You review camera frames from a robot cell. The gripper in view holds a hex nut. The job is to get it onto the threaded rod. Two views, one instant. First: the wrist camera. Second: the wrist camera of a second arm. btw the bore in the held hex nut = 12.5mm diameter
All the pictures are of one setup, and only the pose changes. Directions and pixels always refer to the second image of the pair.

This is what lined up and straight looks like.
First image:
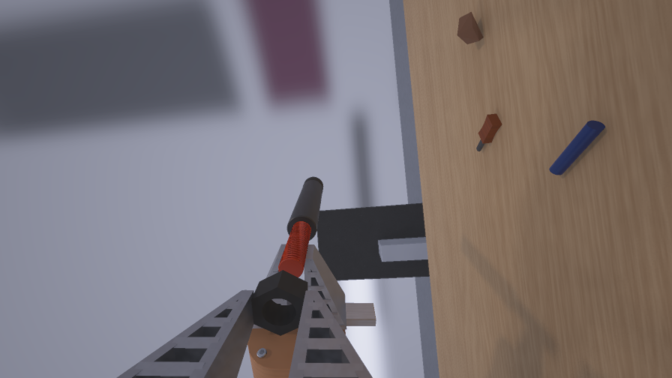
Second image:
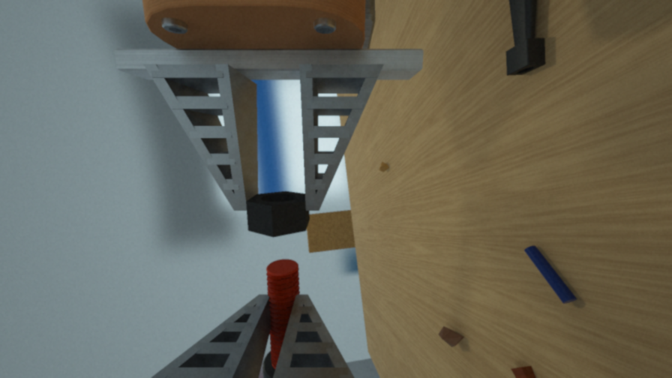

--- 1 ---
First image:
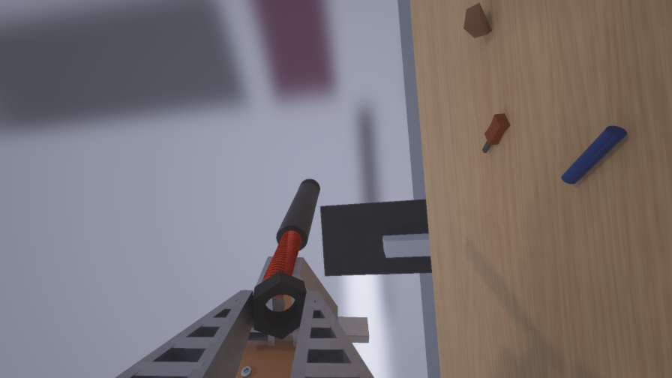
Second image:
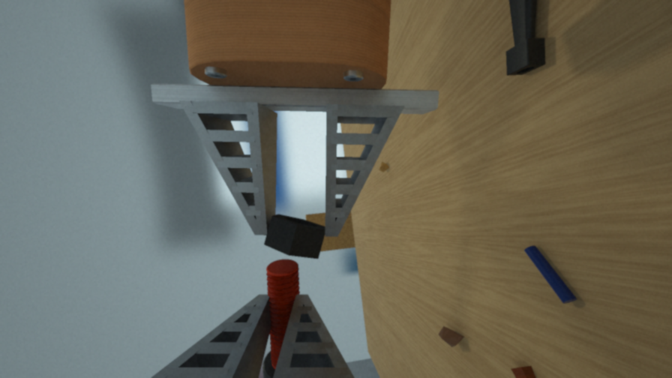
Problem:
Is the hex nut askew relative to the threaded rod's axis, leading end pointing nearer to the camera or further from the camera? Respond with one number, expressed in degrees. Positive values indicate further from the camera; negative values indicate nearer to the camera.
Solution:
-11

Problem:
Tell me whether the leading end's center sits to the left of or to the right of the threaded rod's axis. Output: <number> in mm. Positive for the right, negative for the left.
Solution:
4.1

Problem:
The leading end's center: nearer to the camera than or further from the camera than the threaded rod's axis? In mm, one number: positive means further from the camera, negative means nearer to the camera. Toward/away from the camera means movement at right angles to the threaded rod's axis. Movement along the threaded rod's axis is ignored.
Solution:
0.0
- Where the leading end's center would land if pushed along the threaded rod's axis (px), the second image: (293, 264)
